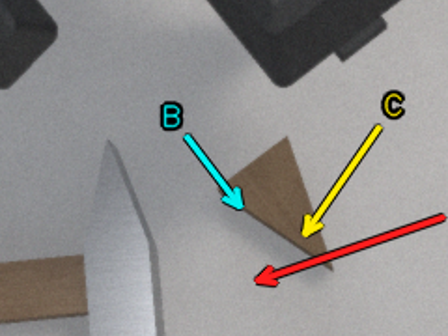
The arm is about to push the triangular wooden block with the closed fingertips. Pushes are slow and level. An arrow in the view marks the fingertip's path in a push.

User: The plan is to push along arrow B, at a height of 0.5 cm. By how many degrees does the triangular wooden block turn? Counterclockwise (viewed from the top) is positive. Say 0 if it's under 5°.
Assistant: 31
